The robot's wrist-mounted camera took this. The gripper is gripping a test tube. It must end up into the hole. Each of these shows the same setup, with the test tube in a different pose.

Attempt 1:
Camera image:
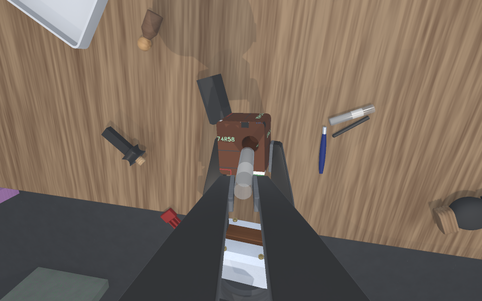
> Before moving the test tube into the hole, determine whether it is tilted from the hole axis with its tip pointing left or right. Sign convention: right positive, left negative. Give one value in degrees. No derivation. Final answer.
-11.0
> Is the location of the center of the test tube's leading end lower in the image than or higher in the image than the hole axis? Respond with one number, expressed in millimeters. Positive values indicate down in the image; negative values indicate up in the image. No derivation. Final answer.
5.2

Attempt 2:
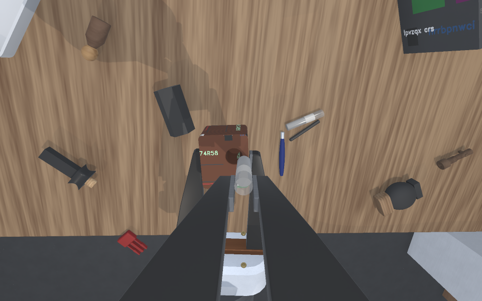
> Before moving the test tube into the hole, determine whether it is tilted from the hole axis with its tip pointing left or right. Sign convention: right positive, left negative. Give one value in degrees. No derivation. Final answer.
0.8
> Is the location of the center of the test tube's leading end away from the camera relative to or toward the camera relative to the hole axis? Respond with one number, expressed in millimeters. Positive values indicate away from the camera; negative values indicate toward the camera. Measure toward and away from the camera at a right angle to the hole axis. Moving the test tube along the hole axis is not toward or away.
3.2

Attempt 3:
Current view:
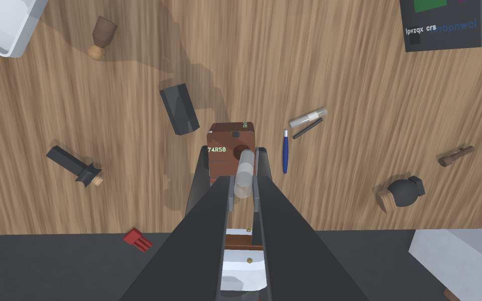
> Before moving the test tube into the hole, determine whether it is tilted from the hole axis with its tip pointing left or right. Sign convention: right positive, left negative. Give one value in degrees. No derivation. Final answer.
3.7
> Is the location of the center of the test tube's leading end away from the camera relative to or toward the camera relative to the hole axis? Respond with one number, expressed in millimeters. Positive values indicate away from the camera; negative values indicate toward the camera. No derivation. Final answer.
-0.2

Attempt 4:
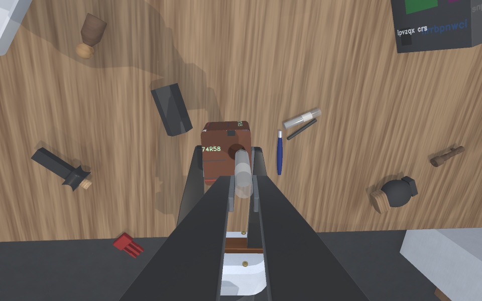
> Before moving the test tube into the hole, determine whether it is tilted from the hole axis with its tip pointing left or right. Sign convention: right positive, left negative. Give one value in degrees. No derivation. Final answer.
0.1
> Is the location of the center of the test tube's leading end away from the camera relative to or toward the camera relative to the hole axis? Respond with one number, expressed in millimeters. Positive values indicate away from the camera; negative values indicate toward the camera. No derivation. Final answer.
2.3

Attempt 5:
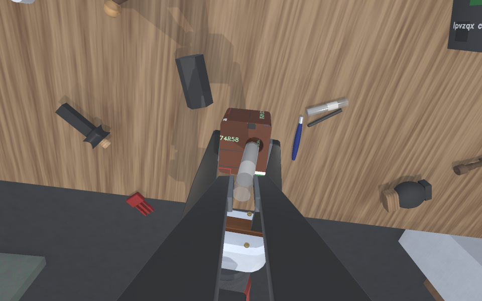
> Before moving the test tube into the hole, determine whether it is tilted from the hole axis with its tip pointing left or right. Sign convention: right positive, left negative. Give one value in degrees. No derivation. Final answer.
3.3
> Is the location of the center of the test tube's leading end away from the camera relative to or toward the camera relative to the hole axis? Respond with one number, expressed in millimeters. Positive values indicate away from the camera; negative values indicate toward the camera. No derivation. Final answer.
1.1

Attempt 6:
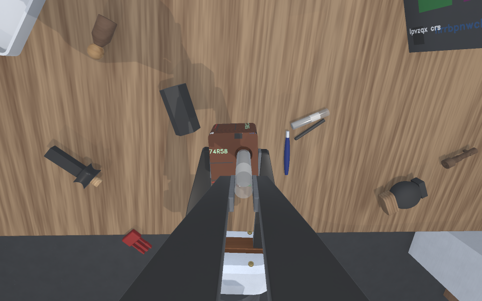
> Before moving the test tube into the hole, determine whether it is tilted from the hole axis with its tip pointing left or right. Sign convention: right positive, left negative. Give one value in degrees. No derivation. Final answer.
0.0
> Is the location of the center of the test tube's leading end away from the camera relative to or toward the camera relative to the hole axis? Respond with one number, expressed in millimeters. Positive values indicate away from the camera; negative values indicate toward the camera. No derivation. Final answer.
0.0
